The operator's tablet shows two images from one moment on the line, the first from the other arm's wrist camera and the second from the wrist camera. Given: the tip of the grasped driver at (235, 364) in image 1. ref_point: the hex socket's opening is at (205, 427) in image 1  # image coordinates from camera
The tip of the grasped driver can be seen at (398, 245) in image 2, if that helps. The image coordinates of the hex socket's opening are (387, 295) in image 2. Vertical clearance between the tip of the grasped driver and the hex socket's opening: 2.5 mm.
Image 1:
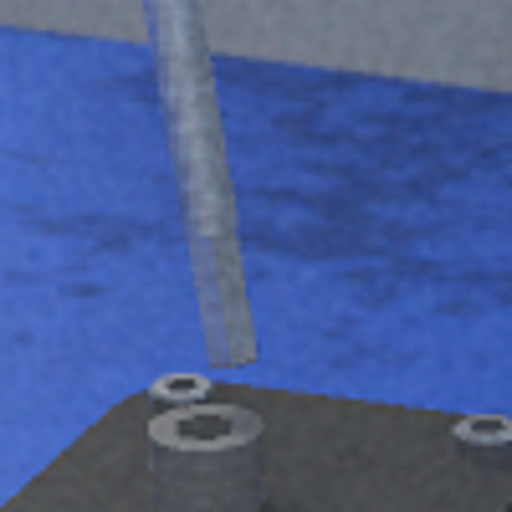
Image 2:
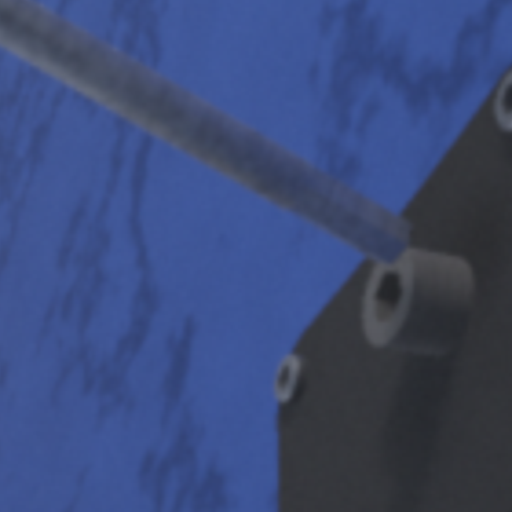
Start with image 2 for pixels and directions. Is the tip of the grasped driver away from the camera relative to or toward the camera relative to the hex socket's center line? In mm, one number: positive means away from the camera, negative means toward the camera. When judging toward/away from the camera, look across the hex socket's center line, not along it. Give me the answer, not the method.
-4.5

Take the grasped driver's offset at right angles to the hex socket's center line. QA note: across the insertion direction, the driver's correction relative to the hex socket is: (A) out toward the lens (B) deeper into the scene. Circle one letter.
B

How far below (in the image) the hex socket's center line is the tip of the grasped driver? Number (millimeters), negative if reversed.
-4.1

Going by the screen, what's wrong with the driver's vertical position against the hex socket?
It's high

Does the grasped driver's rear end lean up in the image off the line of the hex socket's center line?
yes

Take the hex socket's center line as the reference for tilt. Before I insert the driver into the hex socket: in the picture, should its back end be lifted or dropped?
Dropped
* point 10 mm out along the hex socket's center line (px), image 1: (200, 299)
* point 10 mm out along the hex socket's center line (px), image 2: (280, 274)
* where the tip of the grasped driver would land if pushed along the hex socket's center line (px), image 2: (424, 250)
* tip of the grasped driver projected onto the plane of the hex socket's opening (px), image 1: (236, 394)

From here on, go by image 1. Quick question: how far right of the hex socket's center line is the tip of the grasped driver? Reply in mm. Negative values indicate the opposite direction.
+2.3

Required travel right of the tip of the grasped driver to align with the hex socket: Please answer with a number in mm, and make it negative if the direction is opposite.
-2.3

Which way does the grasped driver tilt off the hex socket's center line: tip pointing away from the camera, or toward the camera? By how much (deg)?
toward, 14.2°

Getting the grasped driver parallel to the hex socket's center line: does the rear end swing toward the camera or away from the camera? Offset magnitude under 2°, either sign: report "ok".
toward
